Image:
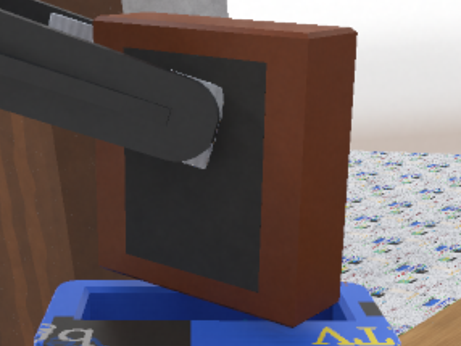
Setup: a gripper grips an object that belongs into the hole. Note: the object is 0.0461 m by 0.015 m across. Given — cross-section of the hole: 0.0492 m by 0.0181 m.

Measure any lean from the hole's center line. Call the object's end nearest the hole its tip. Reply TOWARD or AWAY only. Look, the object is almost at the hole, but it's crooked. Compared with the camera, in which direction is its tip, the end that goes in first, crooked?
AWAY
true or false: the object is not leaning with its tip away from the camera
false
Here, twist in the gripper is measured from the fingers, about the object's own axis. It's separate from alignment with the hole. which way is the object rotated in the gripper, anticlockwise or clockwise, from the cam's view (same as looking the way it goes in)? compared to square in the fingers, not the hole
clockwise
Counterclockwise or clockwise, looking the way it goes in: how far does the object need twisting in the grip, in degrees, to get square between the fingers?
counterclockwise, 27 degrees
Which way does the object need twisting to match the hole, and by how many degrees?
Counterclockwise, 40°
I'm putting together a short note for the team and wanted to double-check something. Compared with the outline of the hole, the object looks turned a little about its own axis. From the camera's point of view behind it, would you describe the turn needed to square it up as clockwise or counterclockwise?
Counterclockwise
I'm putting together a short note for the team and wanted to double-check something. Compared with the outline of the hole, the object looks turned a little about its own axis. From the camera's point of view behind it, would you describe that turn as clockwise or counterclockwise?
Clockwise
